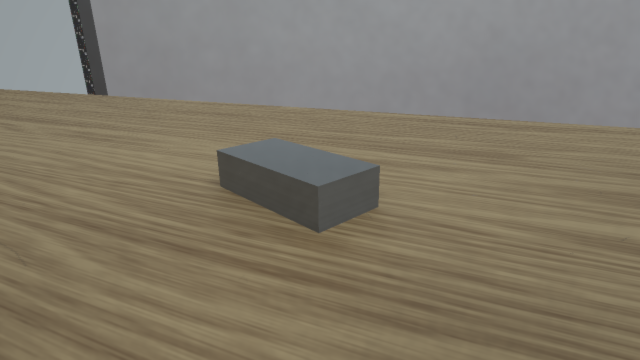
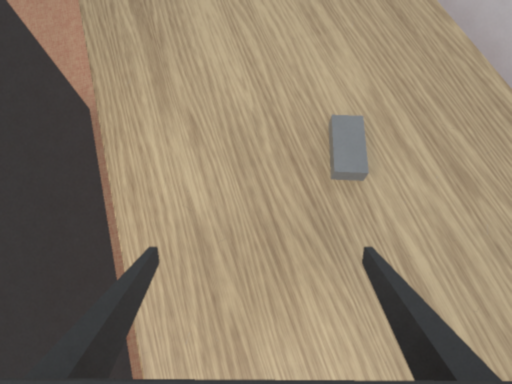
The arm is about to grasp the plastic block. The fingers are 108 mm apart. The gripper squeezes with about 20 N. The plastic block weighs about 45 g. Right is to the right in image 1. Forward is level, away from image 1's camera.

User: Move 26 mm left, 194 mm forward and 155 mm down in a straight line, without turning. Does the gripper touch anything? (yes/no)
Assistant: yes
